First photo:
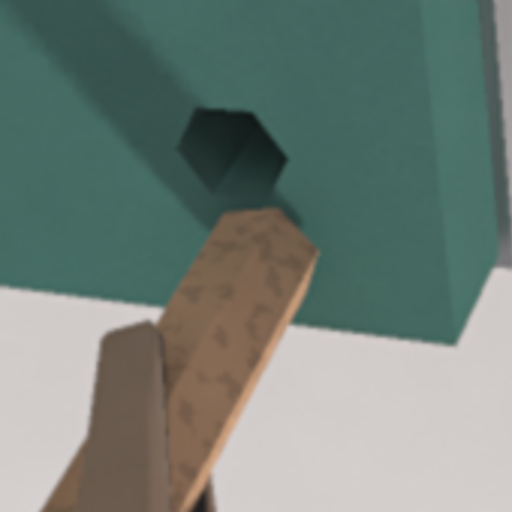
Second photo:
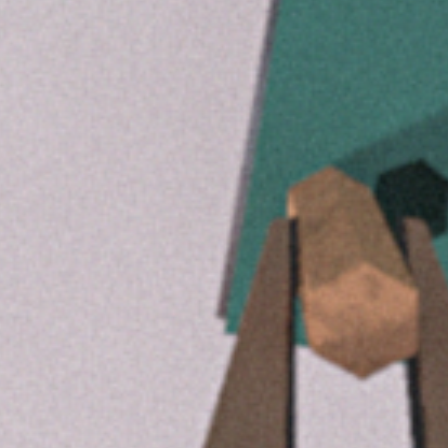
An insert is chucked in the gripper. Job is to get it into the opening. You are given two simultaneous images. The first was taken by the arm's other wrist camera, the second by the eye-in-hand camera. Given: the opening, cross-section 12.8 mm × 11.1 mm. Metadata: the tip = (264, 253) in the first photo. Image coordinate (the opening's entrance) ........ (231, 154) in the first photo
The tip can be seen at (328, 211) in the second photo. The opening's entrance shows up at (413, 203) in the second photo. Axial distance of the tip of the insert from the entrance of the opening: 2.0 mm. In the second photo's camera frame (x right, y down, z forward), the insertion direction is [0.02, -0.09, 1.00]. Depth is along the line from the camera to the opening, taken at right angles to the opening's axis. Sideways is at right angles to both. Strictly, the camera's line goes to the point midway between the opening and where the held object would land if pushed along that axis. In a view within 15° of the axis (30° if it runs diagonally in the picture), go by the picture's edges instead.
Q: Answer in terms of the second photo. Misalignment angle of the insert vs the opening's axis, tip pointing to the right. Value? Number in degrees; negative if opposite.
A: -3
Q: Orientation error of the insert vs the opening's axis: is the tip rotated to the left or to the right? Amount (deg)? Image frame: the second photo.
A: left, 3°
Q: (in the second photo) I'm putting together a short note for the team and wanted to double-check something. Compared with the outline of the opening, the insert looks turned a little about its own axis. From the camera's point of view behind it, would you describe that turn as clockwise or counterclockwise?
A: Counterclockwise
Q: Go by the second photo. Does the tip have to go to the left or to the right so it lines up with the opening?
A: right
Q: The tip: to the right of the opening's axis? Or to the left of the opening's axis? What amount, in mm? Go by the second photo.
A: left, 11.5 mm
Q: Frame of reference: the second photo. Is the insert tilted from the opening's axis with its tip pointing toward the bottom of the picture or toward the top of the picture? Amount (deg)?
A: up, 4°
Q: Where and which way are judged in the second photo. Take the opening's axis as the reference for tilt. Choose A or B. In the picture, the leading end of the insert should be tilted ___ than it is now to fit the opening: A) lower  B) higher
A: A
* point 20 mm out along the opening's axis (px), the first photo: (155, 266)
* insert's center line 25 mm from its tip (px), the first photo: (185, 392)
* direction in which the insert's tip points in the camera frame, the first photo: [0.39, -0.54, 0.74]
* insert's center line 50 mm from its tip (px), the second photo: (361, 314)
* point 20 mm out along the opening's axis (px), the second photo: (425, 225)
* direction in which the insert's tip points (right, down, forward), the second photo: [-0.03, -0.16, 0.99]
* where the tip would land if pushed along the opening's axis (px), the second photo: (328, 209)
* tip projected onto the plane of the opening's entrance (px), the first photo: (271, 243)
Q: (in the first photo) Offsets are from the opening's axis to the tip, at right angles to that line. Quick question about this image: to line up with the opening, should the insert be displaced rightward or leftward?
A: It should be displaced leftward.
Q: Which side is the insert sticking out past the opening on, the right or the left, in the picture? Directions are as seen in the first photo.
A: right
